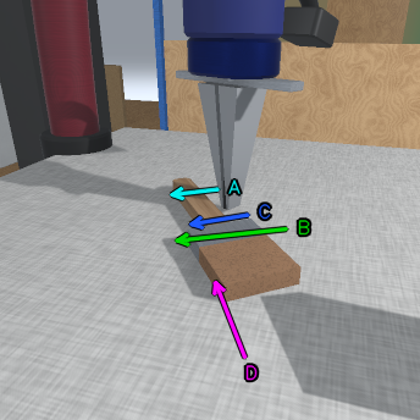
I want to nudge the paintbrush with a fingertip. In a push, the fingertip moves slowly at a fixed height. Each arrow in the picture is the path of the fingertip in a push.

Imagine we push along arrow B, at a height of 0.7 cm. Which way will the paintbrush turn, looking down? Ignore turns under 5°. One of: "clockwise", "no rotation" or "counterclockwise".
clockwise
